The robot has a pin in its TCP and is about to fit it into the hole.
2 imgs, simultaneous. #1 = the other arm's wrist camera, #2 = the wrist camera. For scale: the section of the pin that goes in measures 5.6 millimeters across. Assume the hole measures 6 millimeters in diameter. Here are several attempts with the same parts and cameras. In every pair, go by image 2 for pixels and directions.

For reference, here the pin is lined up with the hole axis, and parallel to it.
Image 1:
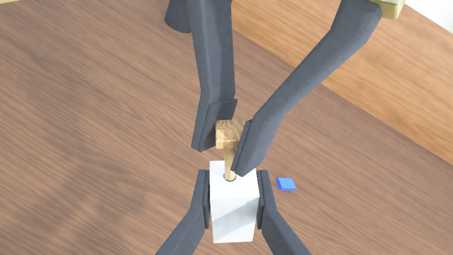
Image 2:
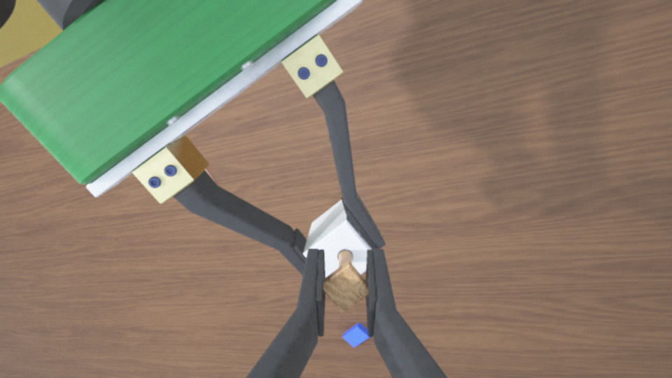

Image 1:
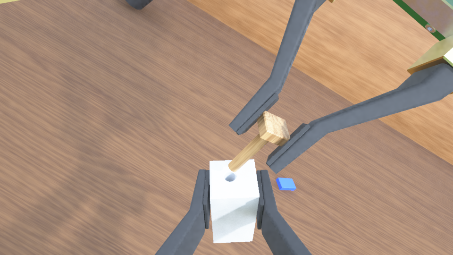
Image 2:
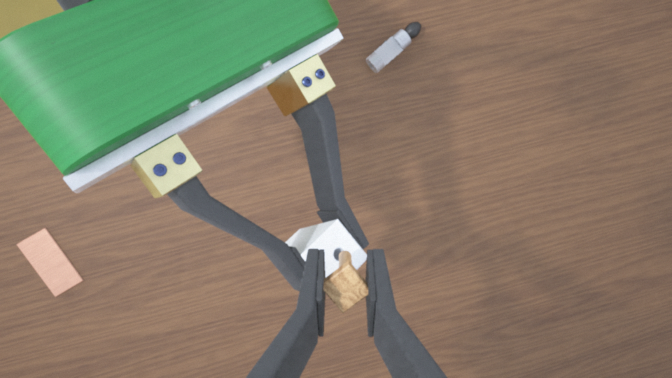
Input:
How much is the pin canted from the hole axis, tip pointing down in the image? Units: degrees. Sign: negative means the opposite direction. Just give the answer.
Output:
-19.2
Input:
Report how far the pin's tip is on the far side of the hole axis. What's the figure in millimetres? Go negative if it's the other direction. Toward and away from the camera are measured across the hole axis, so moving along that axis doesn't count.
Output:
-1.0
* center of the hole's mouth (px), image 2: (340, 254)
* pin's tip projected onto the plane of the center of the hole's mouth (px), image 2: (338, 256)
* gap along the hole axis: 7.4 mm

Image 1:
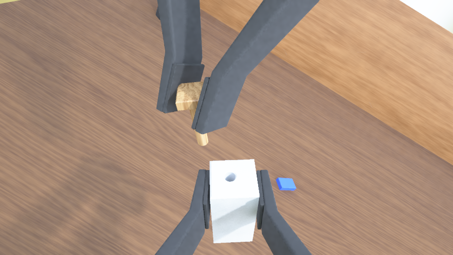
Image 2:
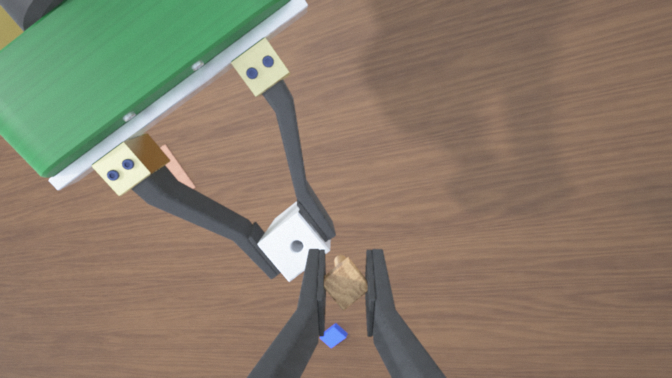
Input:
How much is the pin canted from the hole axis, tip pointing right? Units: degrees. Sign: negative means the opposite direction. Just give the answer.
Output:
-2.0
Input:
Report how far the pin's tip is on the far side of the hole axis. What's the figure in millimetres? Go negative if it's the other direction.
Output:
0.3
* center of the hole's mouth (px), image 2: (297, 246)
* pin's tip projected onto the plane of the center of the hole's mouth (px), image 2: (340, 253)
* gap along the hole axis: 10.7 mm

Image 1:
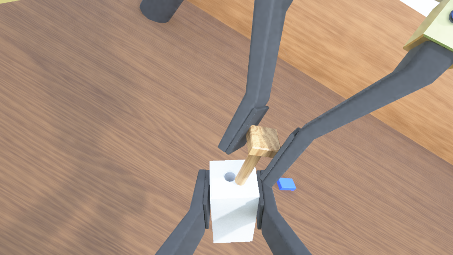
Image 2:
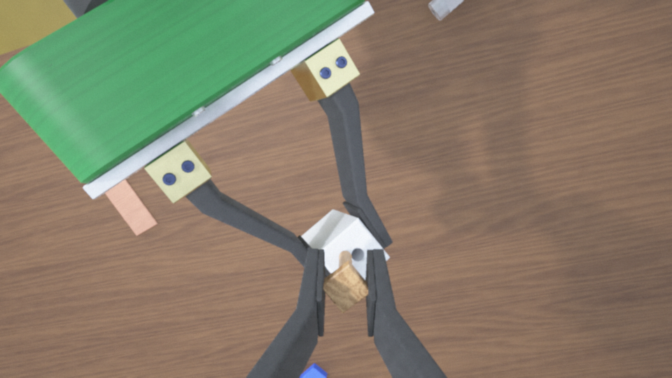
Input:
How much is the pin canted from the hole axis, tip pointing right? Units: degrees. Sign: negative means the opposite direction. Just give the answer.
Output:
13.3
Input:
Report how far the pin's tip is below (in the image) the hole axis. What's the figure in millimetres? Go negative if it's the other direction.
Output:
0.3
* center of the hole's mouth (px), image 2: (358, 254)
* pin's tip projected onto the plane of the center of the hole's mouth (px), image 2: (344, 256)
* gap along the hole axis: 0.9 mm

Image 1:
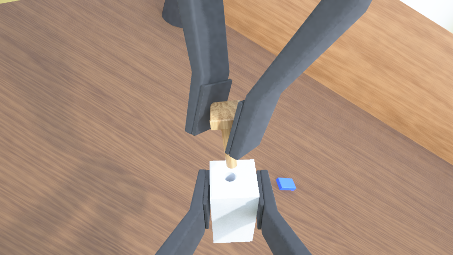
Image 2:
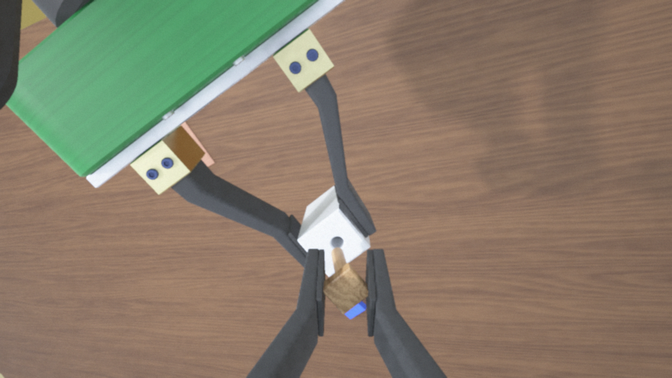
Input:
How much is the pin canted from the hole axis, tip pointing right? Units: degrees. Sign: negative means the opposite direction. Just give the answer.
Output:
-6.3
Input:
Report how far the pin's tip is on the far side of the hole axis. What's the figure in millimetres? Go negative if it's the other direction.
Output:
1.4
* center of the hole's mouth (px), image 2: (337, 242)
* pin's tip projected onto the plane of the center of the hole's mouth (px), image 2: (337, 245)
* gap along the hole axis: 8.6 mm
